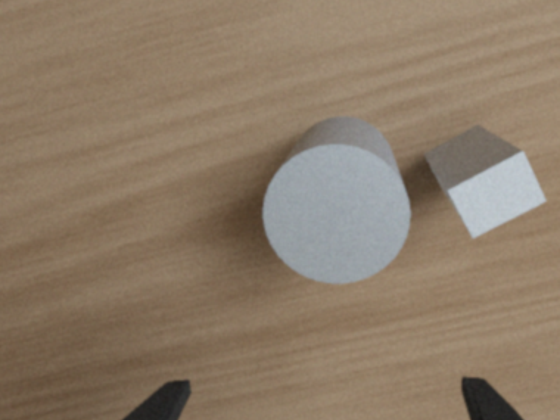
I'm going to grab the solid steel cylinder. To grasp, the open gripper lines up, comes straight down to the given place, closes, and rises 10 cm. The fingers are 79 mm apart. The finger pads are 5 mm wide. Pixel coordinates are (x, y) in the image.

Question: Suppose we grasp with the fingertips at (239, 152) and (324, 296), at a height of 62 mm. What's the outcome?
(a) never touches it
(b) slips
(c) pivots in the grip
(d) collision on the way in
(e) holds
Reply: b
